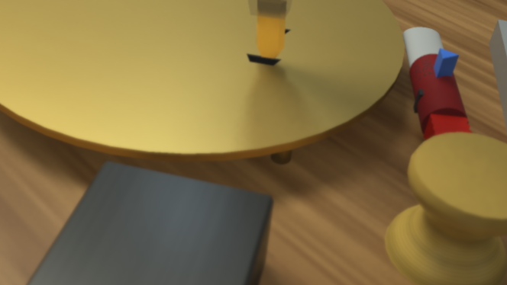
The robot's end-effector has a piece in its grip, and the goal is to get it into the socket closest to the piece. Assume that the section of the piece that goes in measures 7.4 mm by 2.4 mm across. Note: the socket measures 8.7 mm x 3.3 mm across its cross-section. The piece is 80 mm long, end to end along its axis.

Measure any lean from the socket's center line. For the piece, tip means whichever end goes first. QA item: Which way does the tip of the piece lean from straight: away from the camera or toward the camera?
The tip leans 5° toward the camera.
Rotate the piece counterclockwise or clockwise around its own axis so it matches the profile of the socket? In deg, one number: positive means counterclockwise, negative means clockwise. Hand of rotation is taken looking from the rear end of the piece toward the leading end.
4
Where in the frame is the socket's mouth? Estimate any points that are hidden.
(262, 60)
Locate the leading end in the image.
(268, 56)
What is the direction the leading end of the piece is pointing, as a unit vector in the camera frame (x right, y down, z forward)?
[-0.02, 0.77, 0.64]
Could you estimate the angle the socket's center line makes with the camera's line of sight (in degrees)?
59°
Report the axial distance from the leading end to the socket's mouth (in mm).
1 mm
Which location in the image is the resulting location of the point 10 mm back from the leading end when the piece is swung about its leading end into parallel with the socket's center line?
(272, 20)
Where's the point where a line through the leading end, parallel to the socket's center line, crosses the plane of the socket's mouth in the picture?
(267, 61)
